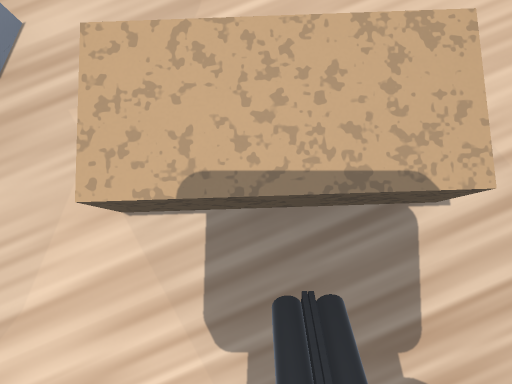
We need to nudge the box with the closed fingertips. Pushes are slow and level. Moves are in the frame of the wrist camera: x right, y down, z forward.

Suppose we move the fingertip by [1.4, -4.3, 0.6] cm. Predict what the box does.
It slides, and turns counterclockwise by about 25° (seen from above).
